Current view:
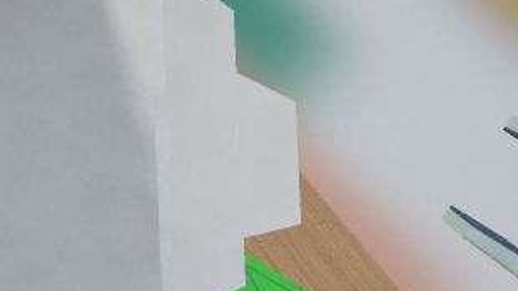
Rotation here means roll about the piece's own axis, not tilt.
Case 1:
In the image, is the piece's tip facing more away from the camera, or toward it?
Away
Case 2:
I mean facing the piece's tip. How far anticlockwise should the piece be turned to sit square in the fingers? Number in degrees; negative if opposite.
2.6
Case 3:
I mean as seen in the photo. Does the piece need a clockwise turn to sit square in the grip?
Yes
